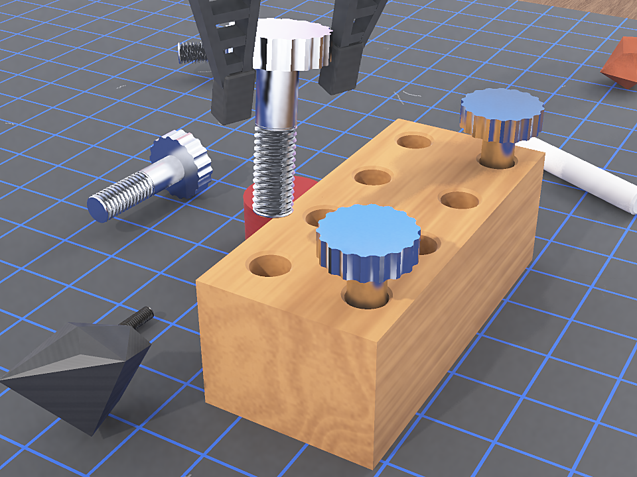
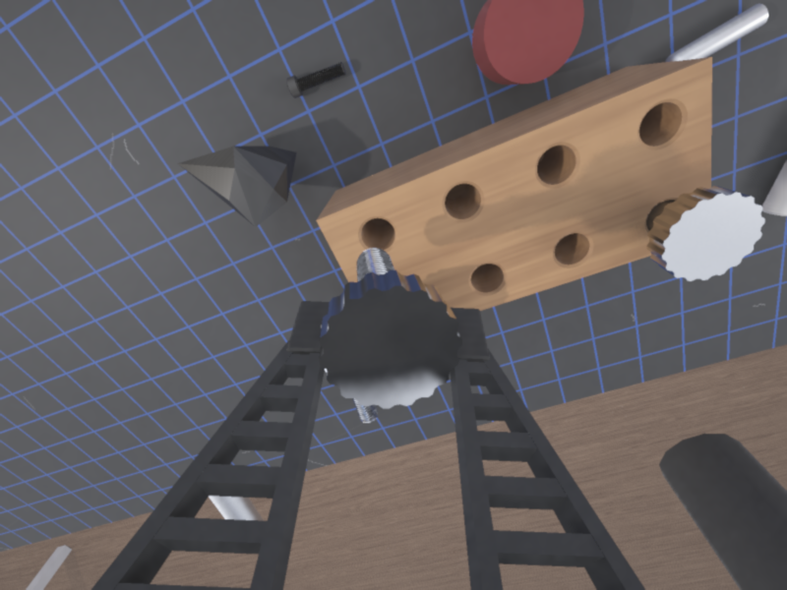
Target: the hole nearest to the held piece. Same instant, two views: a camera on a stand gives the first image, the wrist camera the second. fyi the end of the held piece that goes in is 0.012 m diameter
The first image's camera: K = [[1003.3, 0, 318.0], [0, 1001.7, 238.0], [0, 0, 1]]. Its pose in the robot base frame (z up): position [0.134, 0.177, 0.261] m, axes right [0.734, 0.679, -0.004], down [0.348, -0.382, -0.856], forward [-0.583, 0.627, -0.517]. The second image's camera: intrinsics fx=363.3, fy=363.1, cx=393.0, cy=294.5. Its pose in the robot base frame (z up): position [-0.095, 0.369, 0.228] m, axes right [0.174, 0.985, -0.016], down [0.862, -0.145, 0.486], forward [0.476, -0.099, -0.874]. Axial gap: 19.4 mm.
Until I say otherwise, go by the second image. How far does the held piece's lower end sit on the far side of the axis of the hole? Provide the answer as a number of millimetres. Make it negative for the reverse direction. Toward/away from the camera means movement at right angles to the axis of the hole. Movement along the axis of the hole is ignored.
+2.9
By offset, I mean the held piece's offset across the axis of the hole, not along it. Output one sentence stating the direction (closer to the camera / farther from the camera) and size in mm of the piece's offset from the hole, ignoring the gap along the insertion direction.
The piece is 2.9 mm farther from the camera.
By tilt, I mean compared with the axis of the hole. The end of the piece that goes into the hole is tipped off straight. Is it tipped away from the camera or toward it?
away
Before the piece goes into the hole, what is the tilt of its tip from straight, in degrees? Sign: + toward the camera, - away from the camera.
-6°
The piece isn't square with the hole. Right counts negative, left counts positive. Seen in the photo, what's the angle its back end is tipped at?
-7°
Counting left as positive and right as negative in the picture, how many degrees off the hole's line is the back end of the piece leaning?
-7°
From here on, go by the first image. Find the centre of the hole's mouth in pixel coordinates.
(270, 263)
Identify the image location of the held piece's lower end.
(272, 211)
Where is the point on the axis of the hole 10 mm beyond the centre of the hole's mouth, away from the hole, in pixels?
(269, 234)
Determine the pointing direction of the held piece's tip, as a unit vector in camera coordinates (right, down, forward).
[-0.05, 0.92, 0.39]
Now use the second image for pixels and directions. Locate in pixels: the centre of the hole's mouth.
(378, 235)
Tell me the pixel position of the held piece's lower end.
(374, 264)
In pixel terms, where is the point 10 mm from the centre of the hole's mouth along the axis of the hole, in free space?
(376, 245)
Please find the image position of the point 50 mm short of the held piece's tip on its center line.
(390, 344)
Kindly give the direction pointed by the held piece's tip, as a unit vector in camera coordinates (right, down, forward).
[-0.12, -0.41, 0.90]
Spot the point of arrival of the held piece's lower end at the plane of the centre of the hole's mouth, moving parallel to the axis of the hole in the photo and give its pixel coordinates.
(377, 242)
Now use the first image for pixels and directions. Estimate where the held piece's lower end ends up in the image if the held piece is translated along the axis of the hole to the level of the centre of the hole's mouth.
(274, 267)
